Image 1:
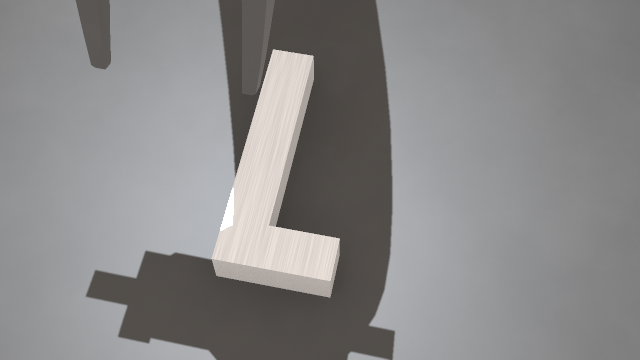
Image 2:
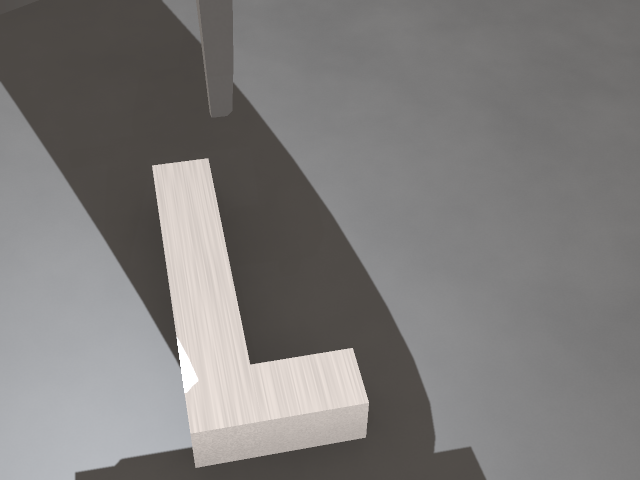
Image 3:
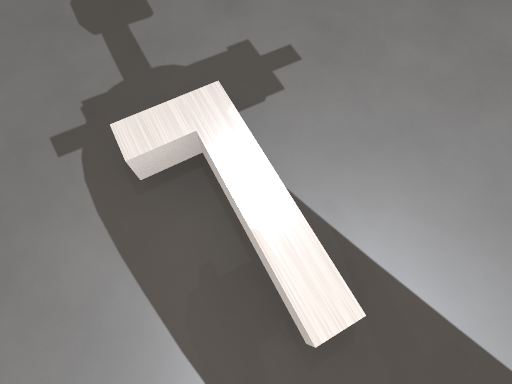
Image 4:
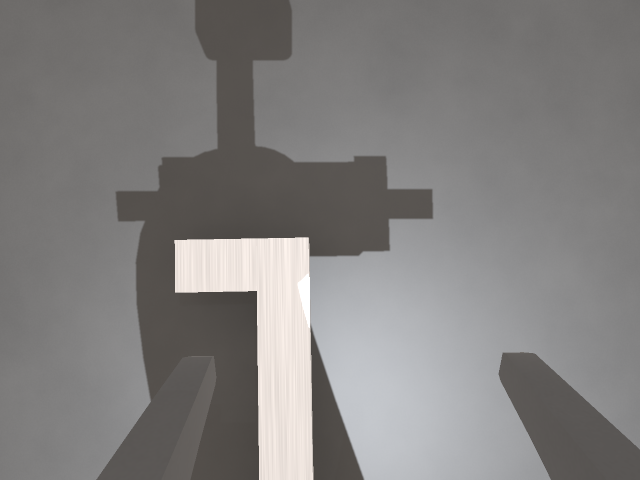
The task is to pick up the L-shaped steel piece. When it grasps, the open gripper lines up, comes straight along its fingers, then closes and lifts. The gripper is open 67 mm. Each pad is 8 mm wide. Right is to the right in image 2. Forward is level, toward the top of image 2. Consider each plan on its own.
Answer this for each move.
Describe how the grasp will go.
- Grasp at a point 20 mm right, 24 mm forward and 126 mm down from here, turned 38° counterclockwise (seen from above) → It slips out of the fingers as they lift.
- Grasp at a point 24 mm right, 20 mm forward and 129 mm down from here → It's held firmly, and lifts cleanly.
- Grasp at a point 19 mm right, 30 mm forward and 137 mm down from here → It's held firmly, and lifts cleanly.
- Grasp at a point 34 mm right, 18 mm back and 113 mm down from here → The fingers miss it, and close on air.
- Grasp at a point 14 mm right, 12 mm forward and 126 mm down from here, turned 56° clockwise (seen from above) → A finger hits the L-shaped steel piece on the way in.
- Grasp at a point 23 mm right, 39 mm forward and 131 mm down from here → It's held firmly, and lifts cleanly.
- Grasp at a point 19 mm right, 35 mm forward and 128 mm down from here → It's held firmly, and lifts cleanly.
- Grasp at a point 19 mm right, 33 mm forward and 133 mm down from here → It's held firmly, and lifts cleanly.
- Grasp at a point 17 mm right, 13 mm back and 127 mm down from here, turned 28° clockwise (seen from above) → A finger hits the L-shaped steel piece on the way in.
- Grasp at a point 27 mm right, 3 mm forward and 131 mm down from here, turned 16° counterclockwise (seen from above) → It swings in the fingers, since they grip too far from its center of mass.
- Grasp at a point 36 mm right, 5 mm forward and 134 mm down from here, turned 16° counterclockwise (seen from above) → It swings in the fingers, since they grip too far from its center of mass.
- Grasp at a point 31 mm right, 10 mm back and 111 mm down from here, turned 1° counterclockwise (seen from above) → The fingers miss it, and close on air.
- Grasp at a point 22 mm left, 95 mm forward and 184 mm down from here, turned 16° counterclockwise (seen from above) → A finger hits the table on the way in.
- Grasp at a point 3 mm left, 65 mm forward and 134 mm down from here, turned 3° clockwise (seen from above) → It swings in the fingers, since they grip too far from its center of mass.
